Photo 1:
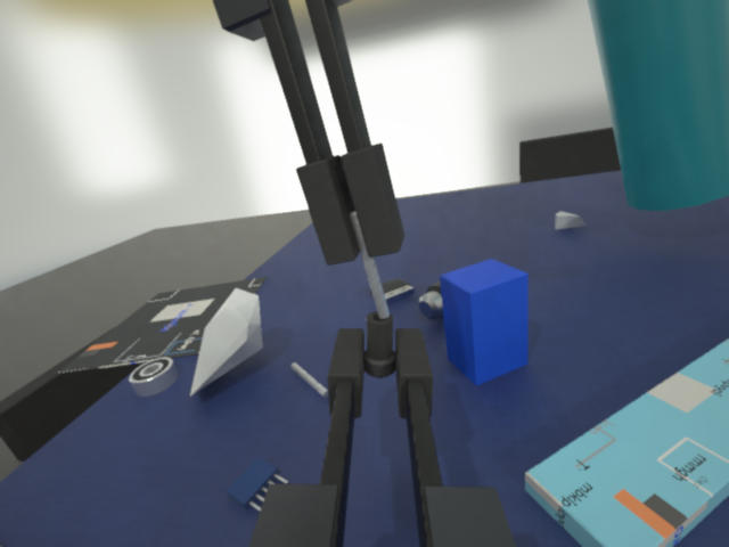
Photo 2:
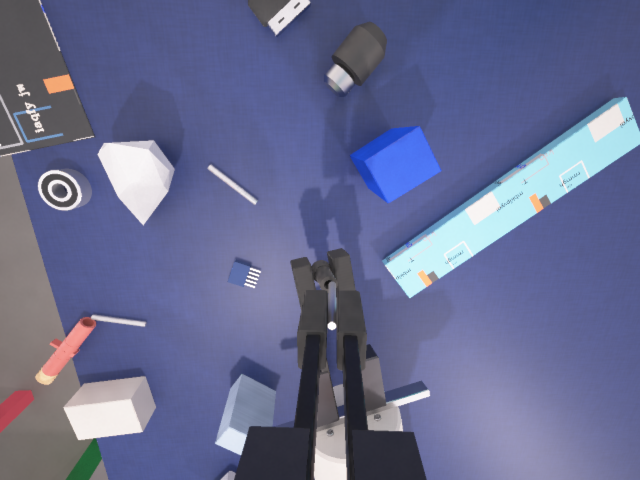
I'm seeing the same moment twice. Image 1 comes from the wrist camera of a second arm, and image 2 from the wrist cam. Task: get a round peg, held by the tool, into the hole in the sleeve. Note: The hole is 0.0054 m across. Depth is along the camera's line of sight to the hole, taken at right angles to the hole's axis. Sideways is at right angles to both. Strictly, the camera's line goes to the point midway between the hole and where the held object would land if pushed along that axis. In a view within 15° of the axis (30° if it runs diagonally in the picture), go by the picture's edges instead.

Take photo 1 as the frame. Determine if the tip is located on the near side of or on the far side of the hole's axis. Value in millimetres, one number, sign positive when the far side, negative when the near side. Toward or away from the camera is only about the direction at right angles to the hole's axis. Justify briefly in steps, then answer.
Photo 1: tip at (384, 316), hole at (379, 317)
Photo 2: tip at (332, 284), hole at (328, 284)
Let g be the gap along the axis, d the offset away from photo 1's camera, and s the offset to the right in photo 1
s ≈ 1.8 mm
In photo 1 it looks 0.4 mm out along the axis: 0.87 g + 0.49 d = 0.4
In photo 2 it looks 1.0 mm out along the axis: 0.47 g - 0.84 d + 0.27 s = 1.0
Solving: g = 0.6 mm, d = -0.3 mm
Final answer: -0.3

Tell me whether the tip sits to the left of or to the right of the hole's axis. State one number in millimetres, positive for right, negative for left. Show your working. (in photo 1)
Tip at (384, 316), hole at (379, 317)
Gap along the axis ≈ 0.6 mm
Pushed straight in, it lands at (384, 317)
Its miss has a component of 4.8 px right
Scale that way ≈ 2.63 px/mm
Offset = 4.8 / 2.63 = 1.8 mm
Final answer: 1.8

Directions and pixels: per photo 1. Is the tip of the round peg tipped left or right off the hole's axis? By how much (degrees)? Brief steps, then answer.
Tip at (384, 316)
30 mm back along its center line: (363, 242)
If it were straight, that would be at (384, 240)
The difference has a component of 21.1 px left
At about 2.87 px/mm, that's 21.1 / 2.87 = 7.4 mm
Its back end leans asin(7.4 / 30) = 14° that way, so its tip points right
Final answer: Right, 14 deg
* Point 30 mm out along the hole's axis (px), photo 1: (379, 242)
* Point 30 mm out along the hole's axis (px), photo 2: (343, 310)
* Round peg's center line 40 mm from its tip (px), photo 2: (331, 324)
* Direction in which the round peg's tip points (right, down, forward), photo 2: [0.04, -0.31, 0.95]
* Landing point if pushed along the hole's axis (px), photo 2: (332, 284)
